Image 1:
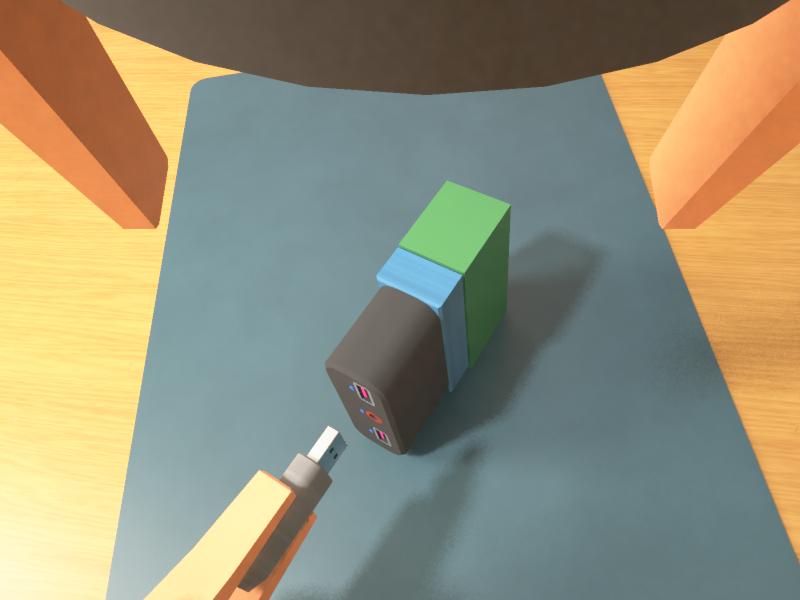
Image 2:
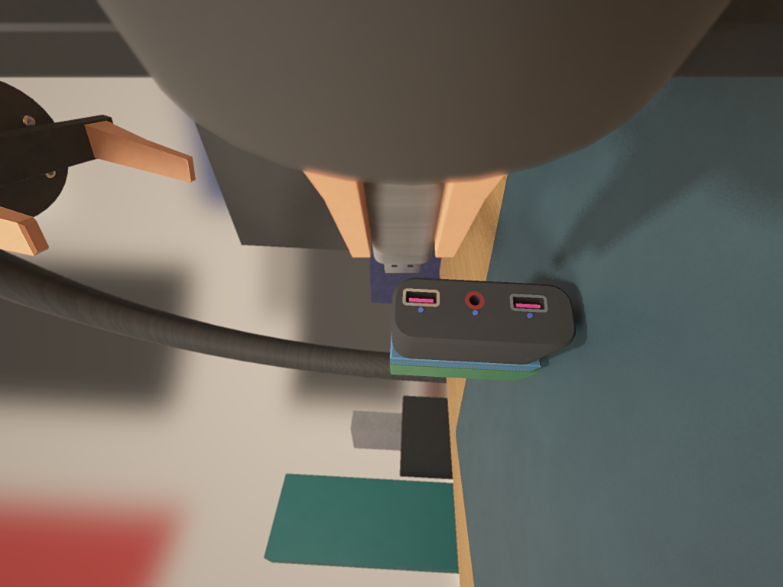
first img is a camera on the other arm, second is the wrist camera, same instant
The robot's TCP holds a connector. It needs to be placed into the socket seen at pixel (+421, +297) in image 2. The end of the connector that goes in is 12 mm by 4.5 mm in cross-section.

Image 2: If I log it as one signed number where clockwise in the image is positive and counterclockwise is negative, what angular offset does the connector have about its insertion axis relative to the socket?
-3°

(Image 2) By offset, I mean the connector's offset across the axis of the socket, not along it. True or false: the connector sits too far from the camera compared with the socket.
True

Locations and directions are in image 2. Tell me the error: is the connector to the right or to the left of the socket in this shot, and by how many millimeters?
To the left, 8.4 millimeters

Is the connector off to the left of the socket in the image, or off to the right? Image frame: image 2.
It's off to the left.

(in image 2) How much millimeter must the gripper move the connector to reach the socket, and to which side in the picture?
8.4 mm to the right
